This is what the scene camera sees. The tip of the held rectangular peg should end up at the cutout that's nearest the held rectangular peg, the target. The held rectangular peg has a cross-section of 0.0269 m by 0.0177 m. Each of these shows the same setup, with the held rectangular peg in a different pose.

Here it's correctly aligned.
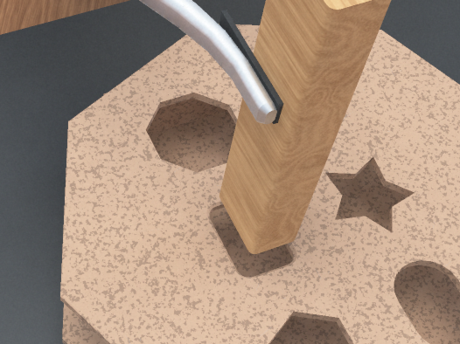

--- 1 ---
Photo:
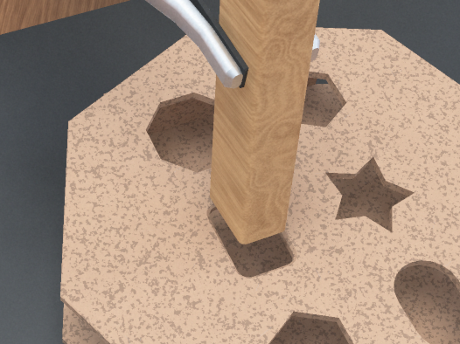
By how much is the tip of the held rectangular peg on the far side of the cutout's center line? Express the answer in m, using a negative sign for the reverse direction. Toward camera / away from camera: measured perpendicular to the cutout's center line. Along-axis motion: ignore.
0.0047
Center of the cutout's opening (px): (251, 233)
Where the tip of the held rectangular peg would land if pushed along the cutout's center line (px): (244, 220)

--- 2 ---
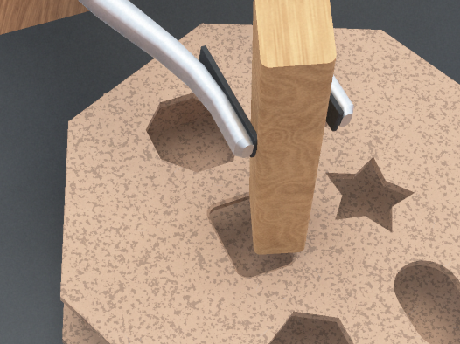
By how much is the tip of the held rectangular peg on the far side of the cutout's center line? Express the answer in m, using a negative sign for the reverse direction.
0.0075
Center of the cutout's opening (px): (251, 233)
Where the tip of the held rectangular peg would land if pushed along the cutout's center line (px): (275, 222)

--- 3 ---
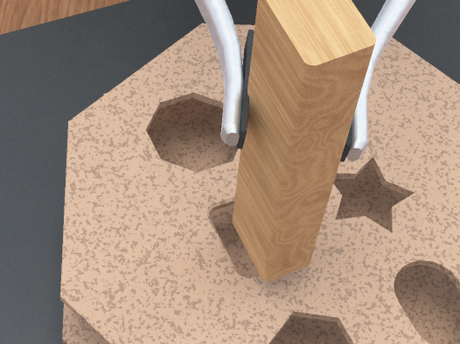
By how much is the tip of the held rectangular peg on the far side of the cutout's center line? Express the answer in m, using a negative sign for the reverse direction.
-0.0072
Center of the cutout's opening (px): (251, 233)
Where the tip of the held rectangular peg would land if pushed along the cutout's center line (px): (265, 256)

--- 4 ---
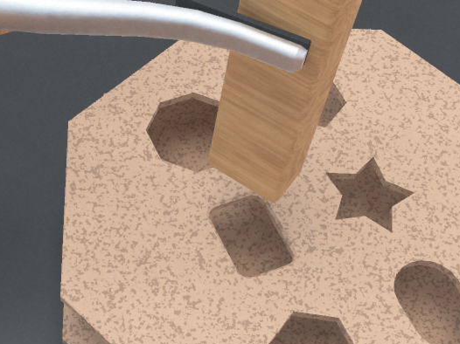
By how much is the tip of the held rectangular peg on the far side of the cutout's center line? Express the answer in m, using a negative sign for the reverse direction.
0.0057
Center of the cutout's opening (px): (251, 233)
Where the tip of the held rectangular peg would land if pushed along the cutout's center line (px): (239, 216)

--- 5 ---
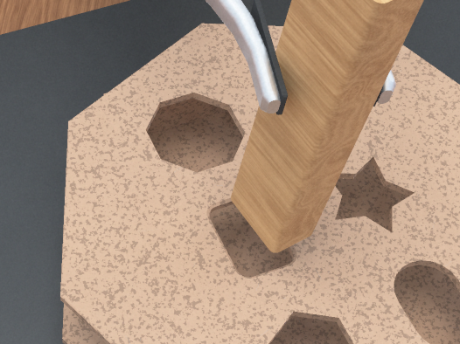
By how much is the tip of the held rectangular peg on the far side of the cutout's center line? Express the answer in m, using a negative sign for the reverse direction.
0.0020
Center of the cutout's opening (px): (251, 233)
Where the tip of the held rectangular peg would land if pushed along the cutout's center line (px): (264, 233)

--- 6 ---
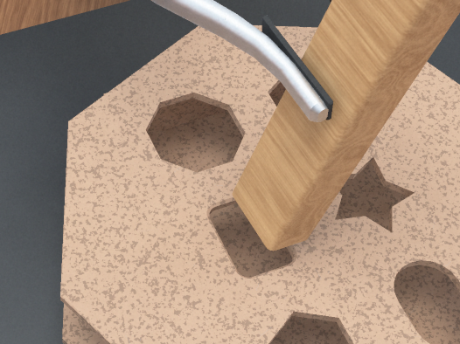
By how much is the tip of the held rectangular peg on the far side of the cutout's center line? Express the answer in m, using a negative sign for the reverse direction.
0.0040
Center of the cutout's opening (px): (251, 233)
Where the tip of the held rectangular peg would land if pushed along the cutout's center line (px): (265, 228)

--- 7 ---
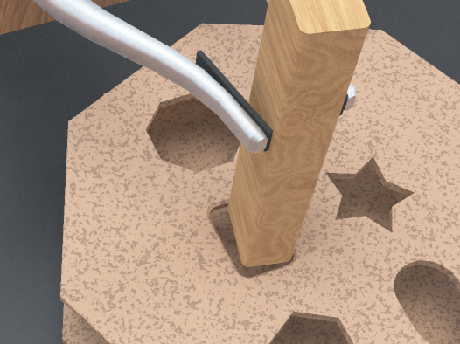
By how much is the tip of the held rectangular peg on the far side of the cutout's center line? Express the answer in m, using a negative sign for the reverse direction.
0.0013
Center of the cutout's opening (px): (251, 233)
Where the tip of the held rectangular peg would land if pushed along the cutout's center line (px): (258, 232)
